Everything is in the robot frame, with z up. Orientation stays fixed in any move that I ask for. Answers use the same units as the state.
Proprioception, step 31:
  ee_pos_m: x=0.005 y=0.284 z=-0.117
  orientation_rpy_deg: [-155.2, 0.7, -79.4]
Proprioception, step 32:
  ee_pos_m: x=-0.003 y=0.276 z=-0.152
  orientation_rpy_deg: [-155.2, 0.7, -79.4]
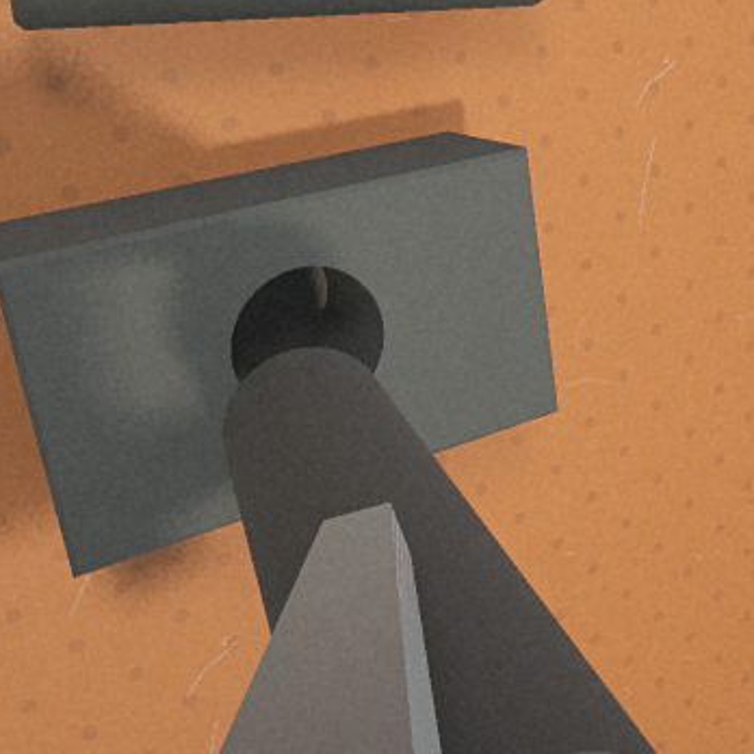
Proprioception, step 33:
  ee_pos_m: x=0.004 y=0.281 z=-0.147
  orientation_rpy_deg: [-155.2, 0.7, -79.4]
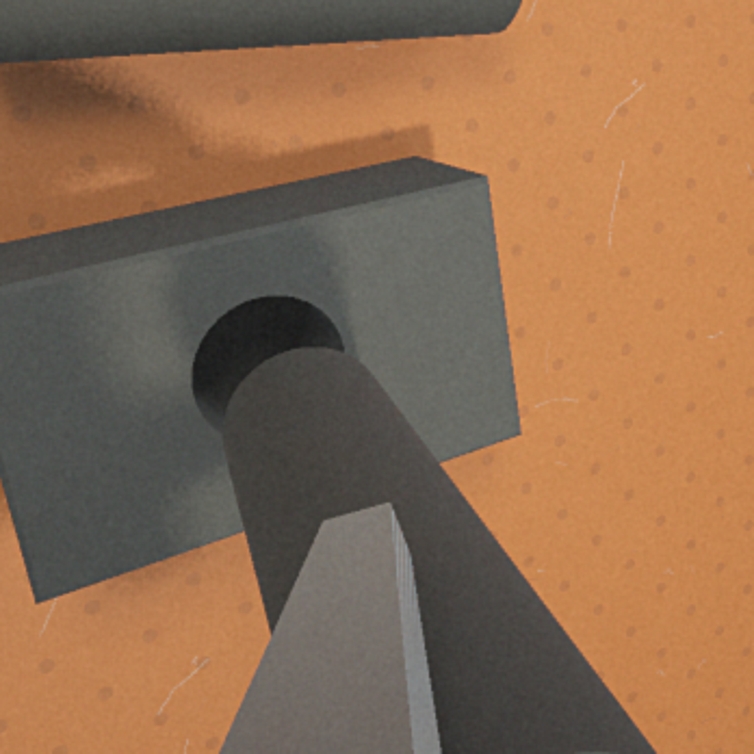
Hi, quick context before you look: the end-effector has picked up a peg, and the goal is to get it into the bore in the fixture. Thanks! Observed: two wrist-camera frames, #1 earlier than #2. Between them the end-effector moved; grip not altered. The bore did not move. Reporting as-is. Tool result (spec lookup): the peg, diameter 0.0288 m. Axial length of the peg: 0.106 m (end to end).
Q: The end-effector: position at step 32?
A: x=-0.003 y=0.276 z=-0.152
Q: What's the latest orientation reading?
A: [-155.2, 0.7, -79.4]
